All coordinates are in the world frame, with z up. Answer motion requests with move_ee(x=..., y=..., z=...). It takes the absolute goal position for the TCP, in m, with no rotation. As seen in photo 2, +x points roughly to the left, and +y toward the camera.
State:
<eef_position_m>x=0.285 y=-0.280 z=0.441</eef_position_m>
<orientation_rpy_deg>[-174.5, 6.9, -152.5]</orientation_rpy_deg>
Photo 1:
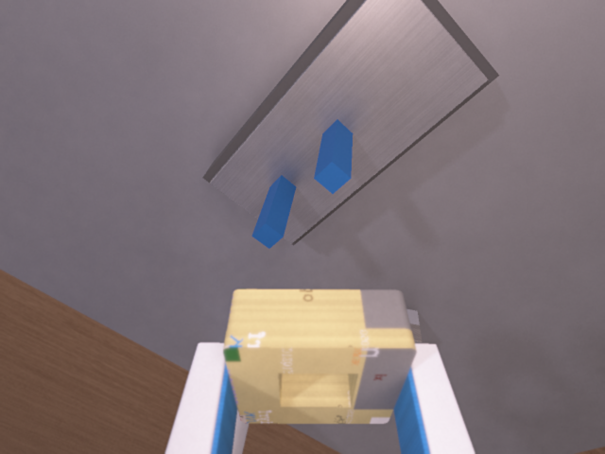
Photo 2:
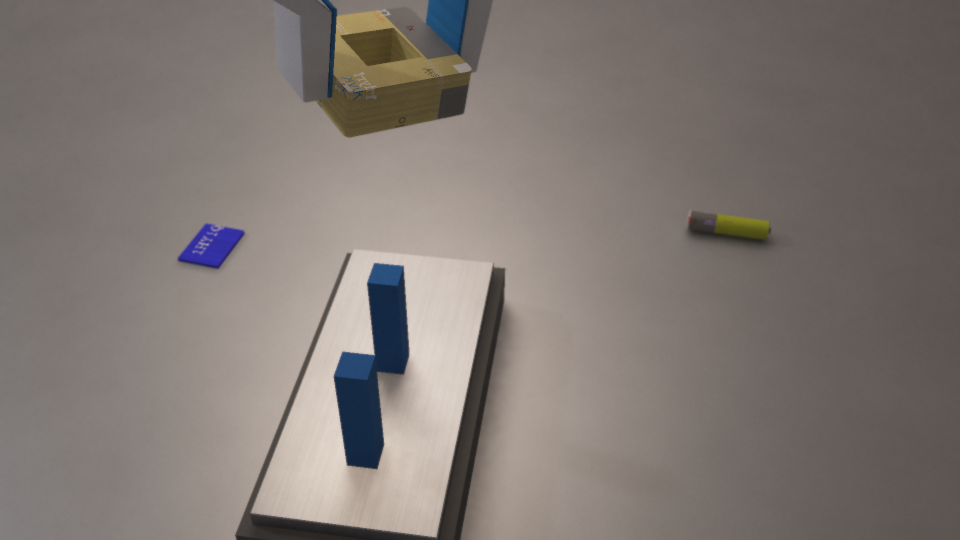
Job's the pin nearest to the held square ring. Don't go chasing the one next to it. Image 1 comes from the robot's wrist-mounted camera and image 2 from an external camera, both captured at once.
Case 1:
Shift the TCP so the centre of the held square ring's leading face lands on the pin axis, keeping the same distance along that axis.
move_ee(x=0.287, y=-0.284, z=0.441)

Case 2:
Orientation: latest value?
[-174.5, 6.9, -152.5]

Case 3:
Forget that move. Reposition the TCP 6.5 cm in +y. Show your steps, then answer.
Now at x=0.285 y=-0.280 z=0.441
Move by x=0.000 y=0.065 z=0.000
x: 0.285 + 0.000 = 0.285
y: -0.280 + 0.065 = -0.215
z: 0.441 + 0.000 = 0.441
Answer: move_ee(x=0.285, y=-0.215, z=0.441)
